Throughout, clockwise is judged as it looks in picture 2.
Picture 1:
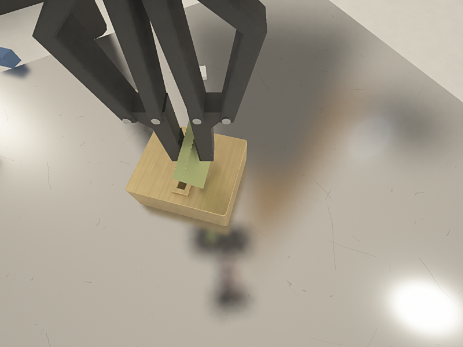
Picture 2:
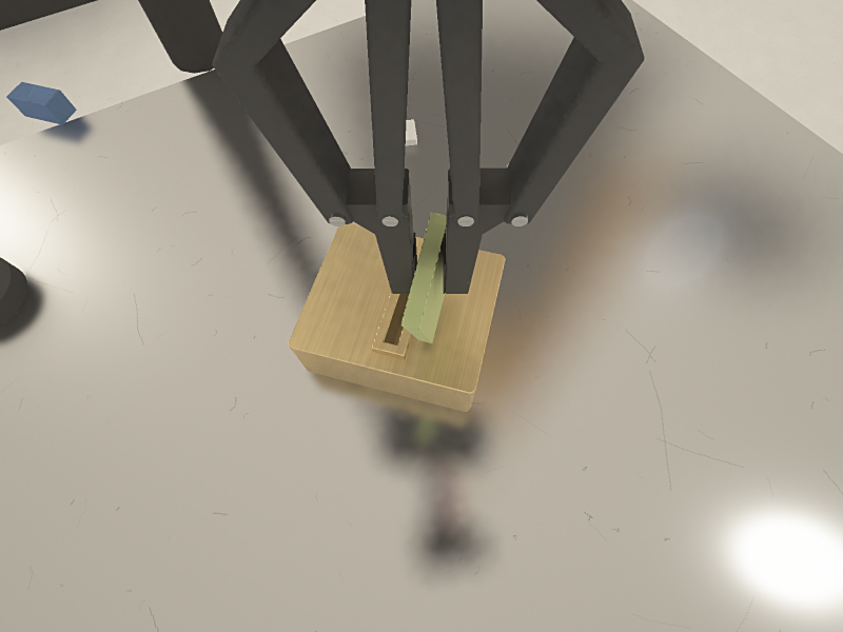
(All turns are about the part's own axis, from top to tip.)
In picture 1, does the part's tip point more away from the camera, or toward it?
Away
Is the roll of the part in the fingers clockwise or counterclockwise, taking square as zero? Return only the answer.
Clockwise
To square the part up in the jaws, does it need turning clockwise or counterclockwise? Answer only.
Counterclockwise
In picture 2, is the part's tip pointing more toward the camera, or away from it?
Away
